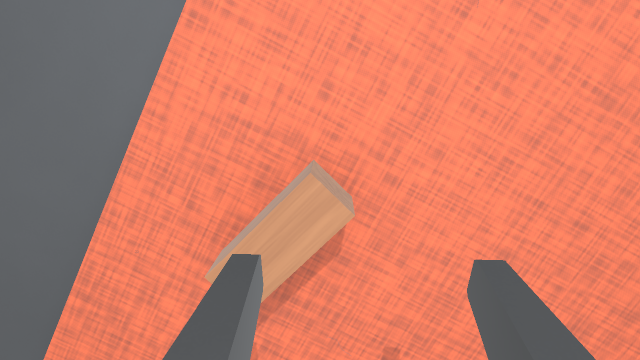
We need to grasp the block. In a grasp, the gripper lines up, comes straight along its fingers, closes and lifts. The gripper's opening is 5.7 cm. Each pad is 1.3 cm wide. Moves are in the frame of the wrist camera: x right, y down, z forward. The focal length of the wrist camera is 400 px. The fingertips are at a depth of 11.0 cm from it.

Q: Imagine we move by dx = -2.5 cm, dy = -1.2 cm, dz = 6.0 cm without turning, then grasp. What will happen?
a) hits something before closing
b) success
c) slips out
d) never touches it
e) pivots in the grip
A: b

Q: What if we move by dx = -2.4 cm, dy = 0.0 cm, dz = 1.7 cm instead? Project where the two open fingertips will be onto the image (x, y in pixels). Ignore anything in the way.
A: (193, 257) and (373, 262)

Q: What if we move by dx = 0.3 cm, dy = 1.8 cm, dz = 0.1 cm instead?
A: (272, 335) and (479, 341)

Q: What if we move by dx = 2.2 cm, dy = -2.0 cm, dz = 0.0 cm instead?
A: (340, 198) and (548, 202)
